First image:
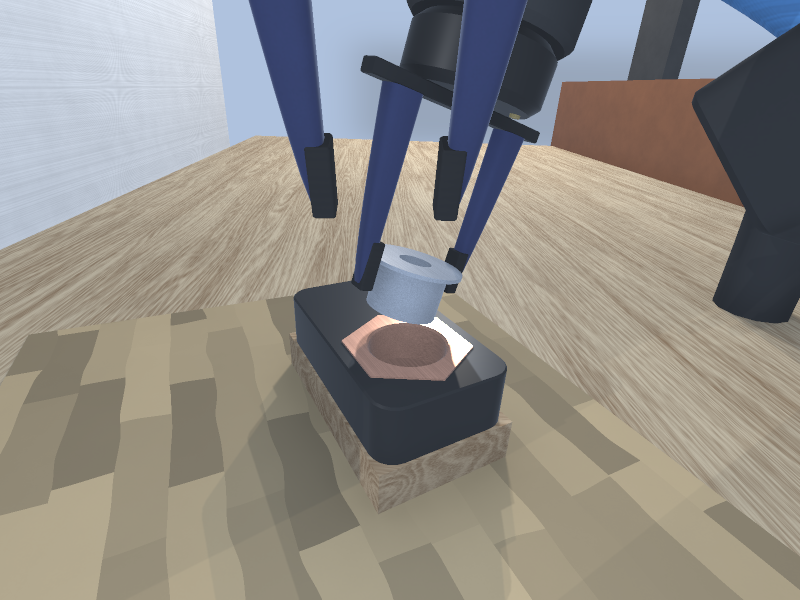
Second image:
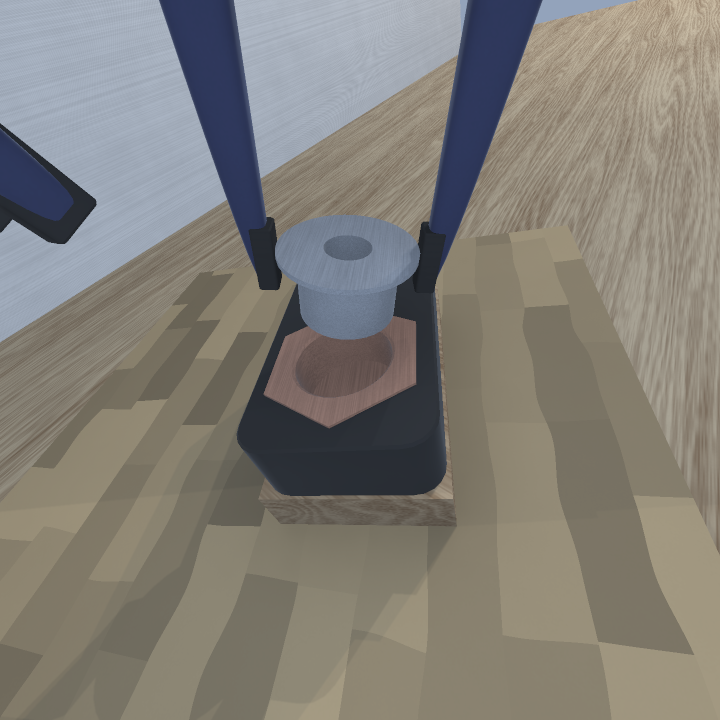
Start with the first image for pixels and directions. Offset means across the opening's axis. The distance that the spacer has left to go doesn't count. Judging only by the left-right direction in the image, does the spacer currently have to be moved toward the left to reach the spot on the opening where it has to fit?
No
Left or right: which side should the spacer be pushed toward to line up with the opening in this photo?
right
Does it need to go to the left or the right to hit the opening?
right
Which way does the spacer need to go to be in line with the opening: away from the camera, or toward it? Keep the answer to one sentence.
It needs to go toward the camera.
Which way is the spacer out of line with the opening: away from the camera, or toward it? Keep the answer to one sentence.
It is out of line away from the camera.
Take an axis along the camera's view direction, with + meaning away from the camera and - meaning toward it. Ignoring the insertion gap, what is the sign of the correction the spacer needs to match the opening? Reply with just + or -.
-
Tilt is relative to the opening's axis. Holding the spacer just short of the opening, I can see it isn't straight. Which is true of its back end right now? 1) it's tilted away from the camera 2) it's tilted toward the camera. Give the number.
1
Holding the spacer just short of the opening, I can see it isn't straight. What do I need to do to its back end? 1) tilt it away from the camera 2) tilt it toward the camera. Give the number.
2
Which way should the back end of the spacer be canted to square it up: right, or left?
It should be canted left.
